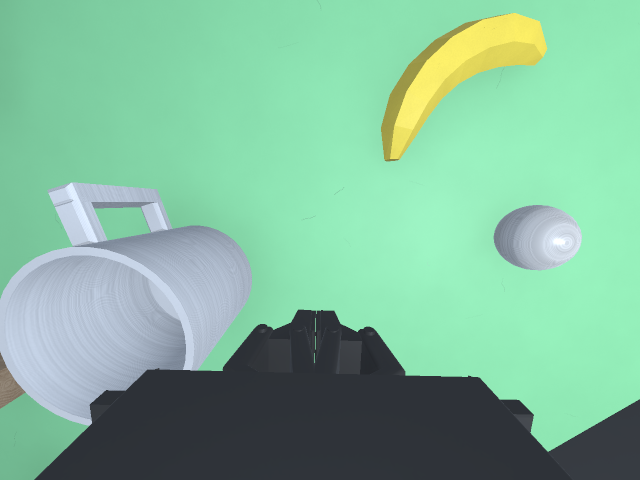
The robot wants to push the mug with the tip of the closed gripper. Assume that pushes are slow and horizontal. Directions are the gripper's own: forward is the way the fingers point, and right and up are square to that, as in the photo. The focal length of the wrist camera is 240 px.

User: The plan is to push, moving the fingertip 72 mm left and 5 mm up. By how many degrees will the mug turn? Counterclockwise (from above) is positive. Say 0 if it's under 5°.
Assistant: 0

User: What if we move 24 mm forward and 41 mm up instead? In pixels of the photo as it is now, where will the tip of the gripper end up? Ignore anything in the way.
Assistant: [318, 242]

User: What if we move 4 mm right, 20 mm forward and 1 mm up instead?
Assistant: [323, 308]

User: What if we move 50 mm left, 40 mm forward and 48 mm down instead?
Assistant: [245, 360]

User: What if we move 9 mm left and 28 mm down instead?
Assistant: [297, 376]

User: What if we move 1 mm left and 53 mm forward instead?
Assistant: [314, 290]

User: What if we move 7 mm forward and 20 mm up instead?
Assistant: [316, 287]

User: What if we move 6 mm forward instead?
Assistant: [315, 322]

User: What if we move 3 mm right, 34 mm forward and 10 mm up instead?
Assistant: [321, 287]
